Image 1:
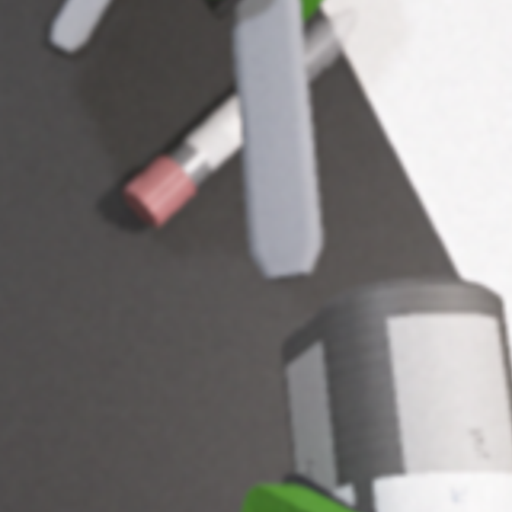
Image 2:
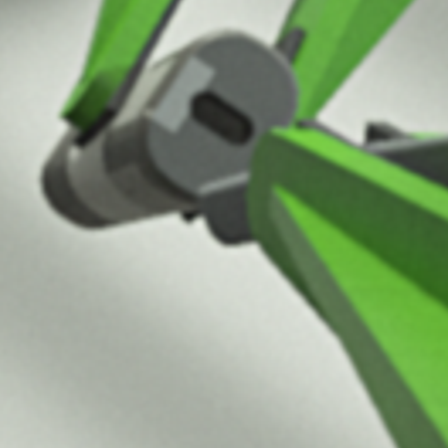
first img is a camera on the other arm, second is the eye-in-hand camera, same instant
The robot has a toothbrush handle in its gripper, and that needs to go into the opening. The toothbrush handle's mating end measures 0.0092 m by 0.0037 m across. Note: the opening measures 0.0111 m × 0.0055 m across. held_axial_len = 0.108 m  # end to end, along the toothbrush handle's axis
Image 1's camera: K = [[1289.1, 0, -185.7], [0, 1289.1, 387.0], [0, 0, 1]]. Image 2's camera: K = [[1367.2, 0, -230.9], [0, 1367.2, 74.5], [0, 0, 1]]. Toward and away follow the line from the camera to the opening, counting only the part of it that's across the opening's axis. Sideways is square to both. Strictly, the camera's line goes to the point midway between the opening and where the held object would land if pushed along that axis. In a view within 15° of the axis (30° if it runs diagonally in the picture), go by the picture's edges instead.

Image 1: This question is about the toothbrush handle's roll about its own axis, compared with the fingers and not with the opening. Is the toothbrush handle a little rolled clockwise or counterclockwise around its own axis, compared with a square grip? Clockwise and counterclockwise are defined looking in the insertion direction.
Counterclockwise
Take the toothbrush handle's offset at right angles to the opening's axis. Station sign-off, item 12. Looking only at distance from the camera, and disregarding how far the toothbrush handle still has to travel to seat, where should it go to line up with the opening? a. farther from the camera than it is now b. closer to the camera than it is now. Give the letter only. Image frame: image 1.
b
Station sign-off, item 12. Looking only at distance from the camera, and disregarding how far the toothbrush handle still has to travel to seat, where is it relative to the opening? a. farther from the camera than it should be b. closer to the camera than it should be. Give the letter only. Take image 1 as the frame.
a
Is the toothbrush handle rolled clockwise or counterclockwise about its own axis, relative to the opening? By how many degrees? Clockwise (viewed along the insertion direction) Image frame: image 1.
33° clockwise
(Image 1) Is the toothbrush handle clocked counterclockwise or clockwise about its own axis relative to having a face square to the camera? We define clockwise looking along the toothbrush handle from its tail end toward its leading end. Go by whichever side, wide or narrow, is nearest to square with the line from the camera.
Clockwise
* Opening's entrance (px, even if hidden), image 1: (381, 315)
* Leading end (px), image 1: (287, 277)
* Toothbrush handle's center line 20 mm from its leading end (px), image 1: (276, 138)
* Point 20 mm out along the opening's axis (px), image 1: (363, 158)
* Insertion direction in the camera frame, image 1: [0.00, 0.97, -0.26]
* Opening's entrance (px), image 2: (221, 118)
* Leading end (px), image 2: (209, 218)
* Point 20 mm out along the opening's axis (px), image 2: (272, 97)
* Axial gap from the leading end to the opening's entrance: 10.8 mm
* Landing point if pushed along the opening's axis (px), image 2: (185, 223)
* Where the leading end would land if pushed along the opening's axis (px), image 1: (295, 355)
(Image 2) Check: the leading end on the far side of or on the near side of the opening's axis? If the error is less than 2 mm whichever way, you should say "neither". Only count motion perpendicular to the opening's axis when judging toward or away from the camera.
Near side
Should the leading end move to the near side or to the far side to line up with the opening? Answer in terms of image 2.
Far side
